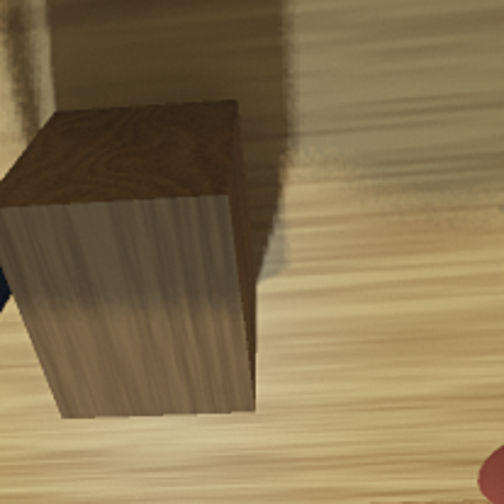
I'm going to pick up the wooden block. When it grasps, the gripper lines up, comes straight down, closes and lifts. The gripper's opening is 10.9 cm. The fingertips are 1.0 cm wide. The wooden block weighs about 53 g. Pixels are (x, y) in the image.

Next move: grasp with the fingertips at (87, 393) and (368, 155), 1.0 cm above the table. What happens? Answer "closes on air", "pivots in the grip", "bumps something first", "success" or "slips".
slips
